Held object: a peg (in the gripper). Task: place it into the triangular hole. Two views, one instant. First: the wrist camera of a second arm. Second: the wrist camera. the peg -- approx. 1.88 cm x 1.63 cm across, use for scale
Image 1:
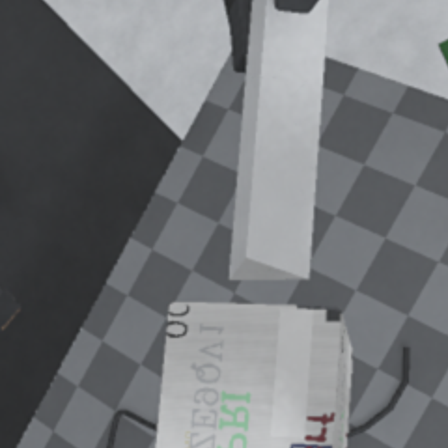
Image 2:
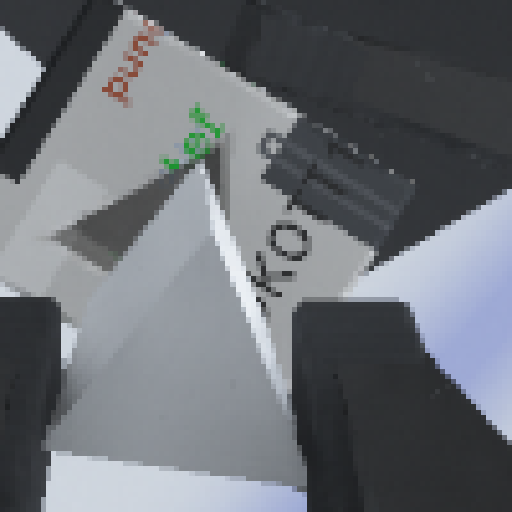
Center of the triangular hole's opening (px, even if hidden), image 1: x=257, y=326
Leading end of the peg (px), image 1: x=261, y=272
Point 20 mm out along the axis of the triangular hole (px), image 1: x=263, y=238
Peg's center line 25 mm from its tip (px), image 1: x=269, y=163
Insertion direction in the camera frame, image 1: [-0.08, 0.99, -0.13]
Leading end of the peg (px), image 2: x=185, y=260
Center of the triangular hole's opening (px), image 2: x=163, y=240
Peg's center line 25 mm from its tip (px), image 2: x=186, y=290
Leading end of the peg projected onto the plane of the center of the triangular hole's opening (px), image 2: x=185, y=248
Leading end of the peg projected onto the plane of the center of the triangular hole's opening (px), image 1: x=257, y=323
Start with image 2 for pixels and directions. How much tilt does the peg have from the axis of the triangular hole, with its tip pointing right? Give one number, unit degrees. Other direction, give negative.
0
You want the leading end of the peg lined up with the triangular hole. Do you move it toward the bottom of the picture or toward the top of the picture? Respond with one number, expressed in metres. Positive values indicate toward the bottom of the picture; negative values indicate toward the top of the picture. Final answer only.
-0.001
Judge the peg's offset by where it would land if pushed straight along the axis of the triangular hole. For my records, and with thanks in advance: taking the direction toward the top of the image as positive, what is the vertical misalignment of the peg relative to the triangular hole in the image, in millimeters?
-1 mm
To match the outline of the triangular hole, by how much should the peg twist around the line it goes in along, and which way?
Clockwise, 23°.
